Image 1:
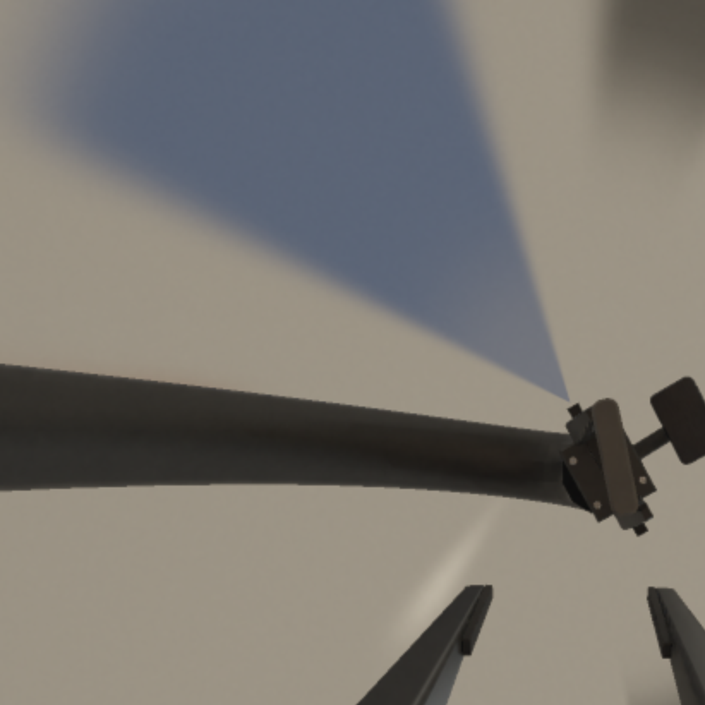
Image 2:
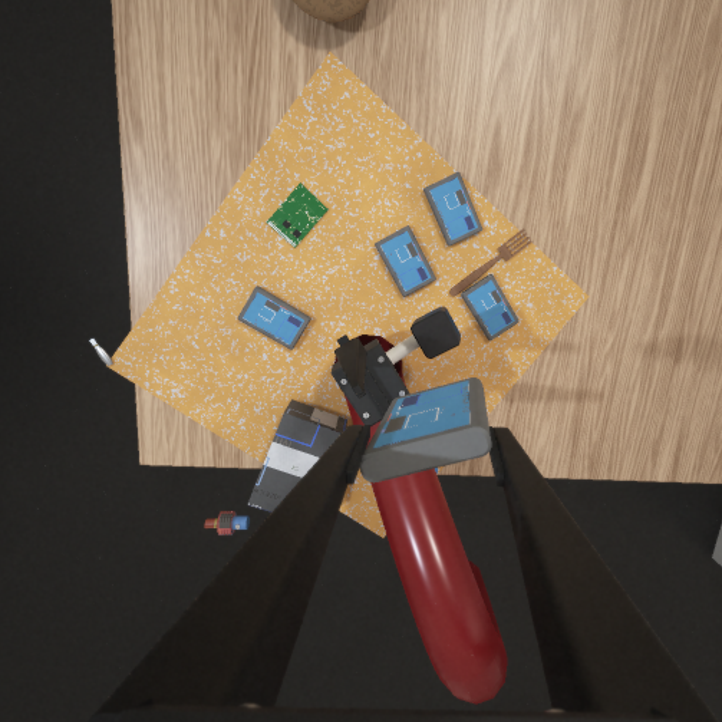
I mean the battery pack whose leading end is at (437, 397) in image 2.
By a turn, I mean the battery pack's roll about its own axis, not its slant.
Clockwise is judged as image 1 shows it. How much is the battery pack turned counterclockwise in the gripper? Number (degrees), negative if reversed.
-17

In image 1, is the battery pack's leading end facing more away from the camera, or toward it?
Toward
